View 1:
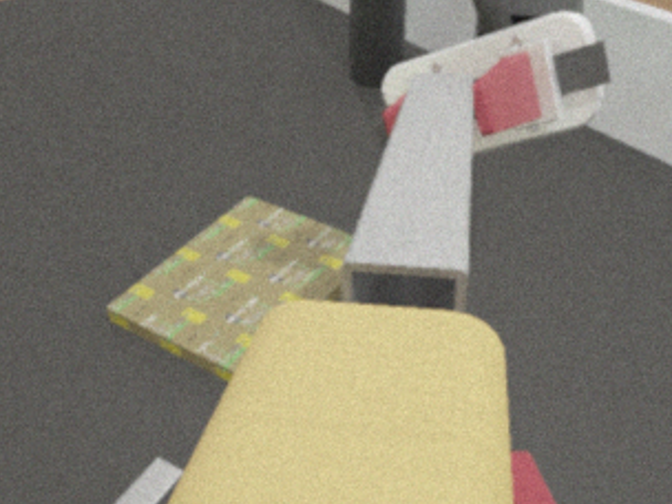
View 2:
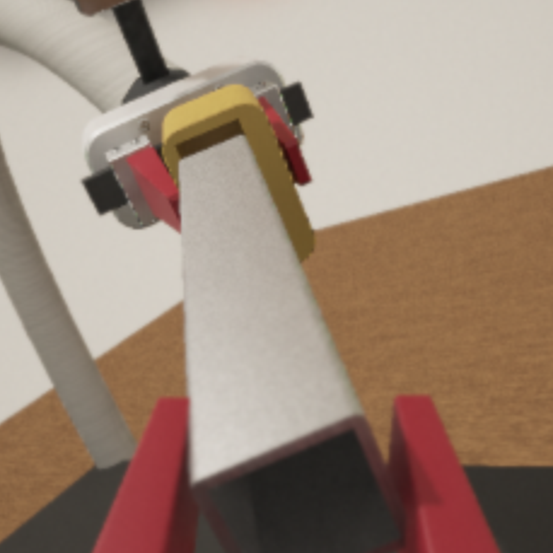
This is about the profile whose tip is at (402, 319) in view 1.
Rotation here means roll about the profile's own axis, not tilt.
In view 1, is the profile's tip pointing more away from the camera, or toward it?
toward
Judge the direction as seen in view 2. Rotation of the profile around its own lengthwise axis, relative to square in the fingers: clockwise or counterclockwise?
counterclockwise
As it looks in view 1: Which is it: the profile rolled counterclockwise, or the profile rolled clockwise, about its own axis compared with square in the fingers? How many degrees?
21° clockwise
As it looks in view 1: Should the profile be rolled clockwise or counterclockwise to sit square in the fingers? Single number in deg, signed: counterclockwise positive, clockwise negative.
+21
